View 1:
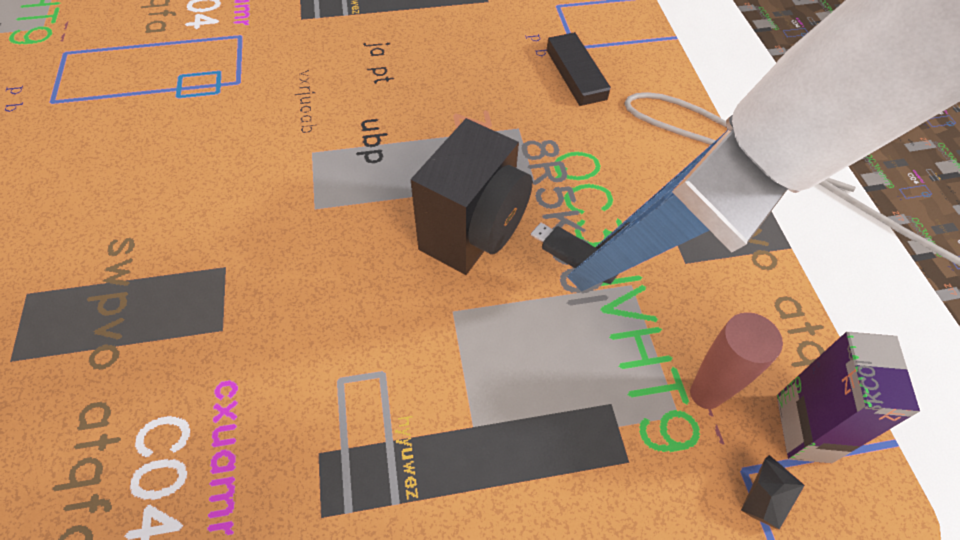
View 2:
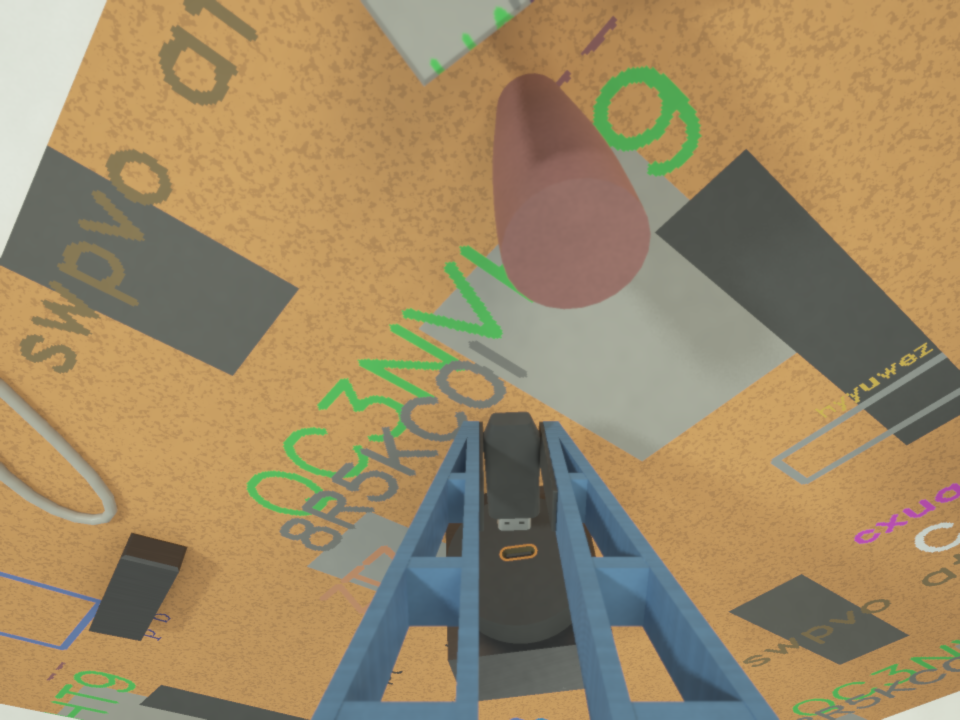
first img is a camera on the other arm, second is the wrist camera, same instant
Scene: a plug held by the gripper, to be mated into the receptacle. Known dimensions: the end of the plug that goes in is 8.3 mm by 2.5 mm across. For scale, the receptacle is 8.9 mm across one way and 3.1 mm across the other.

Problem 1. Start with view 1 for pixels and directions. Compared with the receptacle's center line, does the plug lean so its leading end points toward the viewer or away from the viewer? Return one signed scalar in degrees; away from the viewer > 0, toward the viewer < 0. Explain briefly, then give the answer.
If it were straight, the plug would be seen about 77° from end-on
It's seen about 73° from end-on
Its back end leans 77 - 73 = 4° toward the viewer, so its leading end points away from the viewer
Answer: 4
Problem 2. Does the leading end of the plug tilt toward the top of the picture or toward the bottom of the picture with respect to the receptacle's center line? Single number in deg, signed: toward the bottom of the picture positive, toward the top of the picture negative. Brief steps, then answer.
Leading end at (535, 228)
30 mm back along its center line: (596, 264)
If it were straight, that would be at (599, 260)
The difference has a component of 4.9 px toward the bottom of the picture
At about 2.44 px/mm, that's 4.9 / 2.44 = 2.0 mm
Its back end leans asin(2.0 / 30) = 4° that way, so its leading end points toward the top of the picture
Answer: -4
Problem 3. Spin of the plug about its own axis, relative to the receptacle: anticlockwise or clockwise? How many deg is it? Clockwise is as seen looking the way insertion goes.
Clockwise, 3°
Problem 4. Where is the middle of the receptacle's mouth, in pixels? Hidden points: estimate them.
(510, 216)
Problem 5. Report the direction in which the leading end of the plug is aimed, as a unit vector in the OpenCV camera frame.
[-0.80, -0.51, 0.32]
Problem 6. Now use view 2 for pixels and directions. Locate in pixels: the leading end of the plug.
(514, 526)
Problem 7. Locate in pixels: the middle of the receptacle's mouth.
(518, 552)
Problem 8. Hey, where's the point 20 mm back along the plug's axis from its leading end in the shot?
(512, 476)
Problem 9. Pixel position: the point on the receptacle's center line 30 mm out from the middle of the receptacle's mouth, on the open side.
(504, 481)
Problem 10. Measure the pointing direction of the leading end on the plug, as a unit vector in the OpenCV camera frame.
[0.06, 0.75, 0.66]
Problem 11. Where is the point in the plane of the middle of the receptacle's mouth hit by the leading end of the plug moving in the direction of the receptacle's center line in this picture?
(519, 554)
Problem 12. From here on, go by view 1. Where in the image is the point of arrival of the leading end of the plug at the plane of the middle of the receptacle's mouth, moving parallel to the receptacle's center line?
(510, 216)
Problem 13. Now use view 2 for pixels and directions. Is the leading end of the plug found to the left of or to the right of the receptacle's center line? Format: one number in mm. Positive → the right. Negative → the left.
0.3
